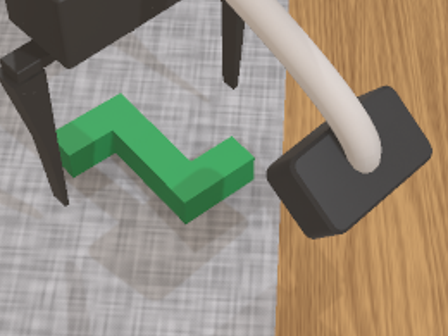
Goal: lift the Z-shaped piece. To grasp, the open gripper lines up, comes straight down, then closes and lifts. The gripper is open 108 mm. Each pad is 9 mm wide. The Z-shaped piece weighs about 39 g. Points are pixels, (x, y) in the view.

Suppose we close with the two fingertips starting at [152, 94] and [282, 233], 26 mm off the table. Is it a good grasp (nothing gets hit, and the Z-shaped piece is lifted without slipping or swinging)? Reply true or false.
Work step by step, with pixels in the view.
Way in: clear.
Between the pads: nothing. They close 7 mm short of it.
Answer: false
